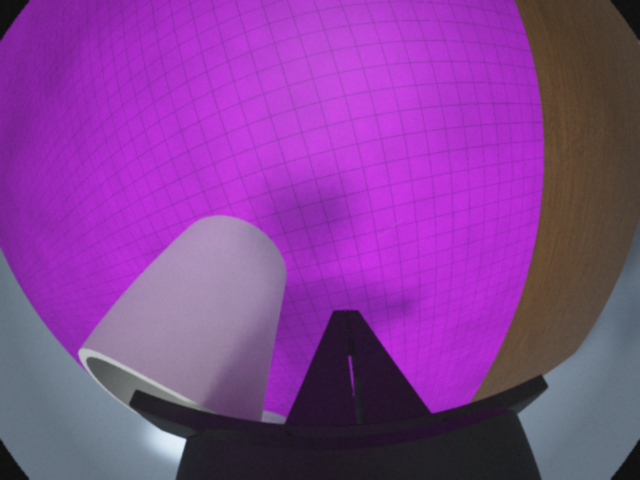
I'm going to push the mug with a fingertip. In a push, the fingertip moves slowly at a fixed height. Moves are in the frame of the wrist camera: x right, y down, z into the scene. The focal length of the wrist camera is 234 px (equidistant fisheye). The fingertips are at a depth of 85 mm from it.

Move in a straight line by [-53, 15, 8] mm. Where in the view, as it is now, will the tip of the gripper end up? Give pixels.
[222, 335]

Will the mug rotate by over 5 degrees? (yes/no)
no
